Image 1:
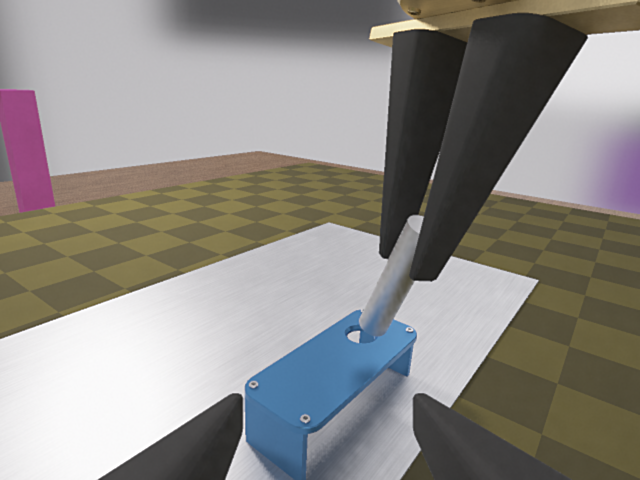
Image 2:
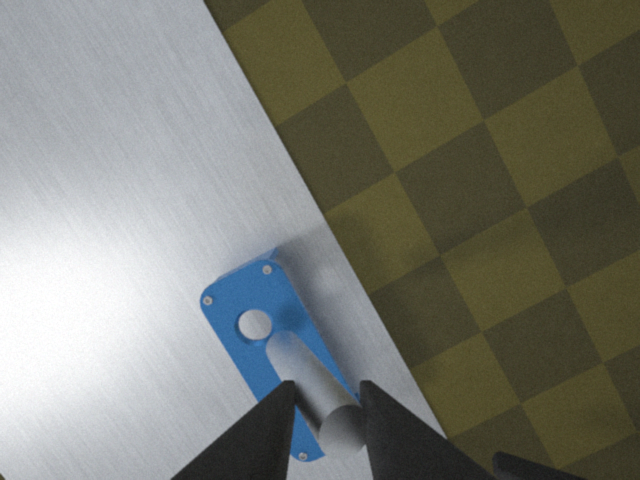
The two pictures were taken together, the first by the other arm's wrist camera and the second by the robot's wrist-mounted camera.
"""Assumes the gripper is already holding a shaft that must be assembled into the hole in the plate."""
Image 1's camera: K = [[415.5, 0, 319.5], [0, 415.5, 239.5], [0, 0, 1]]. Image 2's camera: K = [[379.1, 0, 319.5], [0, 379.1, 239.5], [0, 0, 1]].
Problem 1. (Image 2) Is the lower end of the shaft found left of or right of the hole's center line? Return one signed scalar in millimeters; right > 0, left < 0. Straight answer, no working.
14.6
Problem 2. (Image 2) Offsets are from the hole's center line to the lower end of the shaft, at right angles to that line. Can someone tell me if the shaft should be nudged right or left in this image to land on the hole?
It should be nudged left.
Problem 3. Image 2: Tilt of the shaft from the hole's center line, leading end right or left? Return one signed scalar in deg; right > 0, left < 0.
-18
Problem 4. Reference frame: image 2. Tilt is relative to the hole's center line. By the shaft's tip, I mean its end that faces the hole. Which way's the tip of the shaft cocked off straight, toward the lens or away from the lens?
Away
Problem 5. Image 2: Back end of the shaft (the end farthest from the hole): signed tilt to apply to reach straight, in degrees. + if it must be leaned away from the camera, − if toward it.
12°
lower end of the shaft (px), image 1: (373, 324)
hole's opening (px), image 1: (361, 333)
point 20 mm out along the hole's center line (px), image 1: (364, 300)
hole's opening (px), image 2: (254, 327)
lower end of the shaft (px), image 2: (283, 347)
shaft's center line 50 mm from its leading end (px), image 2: (328, 409)
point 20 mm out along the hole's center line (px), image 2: (245, 347)
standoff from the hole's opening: 14.6 mm
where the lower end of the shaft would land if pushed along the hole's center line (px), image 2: (287, 332)
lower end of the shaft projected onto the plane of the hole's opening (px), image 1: (370, 349)
